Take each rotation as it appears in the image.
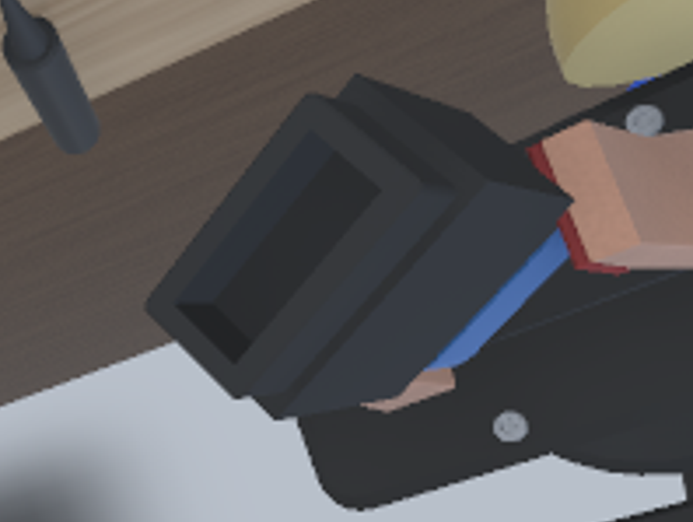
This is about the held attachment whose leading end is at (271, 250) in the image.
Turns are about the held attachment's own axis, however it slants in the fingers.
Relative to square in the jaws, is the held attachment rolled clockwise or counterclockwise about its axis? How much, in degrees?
counterclockwise, 26 degrees
